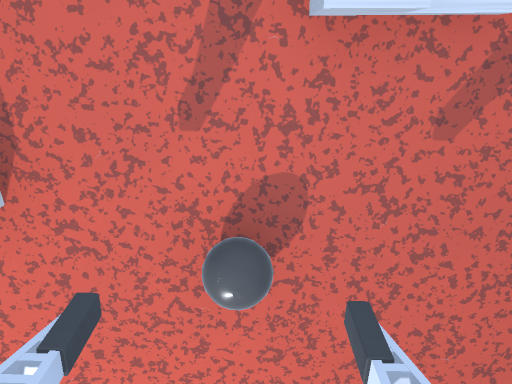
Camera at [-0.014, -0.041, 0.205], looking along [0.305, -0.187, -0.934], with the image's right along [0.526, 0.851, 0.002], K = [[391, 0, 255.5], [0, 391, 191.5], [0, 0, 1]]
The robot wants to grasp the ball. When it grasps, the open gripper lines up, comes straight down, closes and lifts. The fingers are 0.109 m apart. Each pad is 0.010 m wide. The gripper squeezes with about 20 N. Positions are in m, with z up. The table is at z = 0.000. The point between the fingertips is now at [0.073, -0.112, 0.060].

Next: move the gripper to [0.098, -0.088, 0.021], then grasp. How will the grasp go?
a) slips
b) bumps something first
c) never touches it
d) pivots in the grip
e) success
e

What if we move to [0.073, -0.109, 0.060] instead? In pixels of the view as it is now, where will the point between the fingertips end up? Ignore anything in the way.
[227, 306]

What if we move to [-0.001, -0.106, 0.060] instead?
[128, 166]

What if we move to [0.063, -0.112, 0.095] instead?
[199, 349]

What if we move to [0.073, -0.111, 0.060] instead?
[224, 308]
